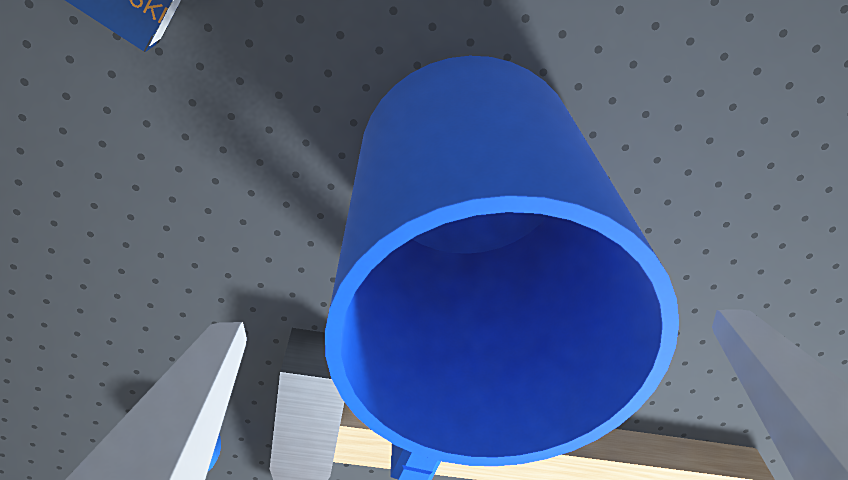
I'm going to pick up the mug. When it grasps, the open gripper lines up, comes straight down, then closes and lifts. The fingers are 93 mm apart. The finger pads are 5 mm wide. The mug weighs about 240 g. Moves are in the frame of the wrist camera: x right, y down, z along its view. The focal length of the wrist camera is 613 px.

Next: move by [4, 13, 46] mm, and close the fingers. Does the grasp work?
Yes

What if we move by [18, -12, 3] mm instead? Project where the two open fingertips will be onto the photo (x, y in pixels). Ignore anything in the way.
[337, 269] and [796, 257]

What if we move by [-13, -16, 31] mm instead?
[227, 249] and [601, 239]

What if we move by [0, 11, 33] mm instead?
[283, 354] and [652, 345]

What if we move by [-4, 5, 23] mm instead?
[258, 338] and [652, 328]
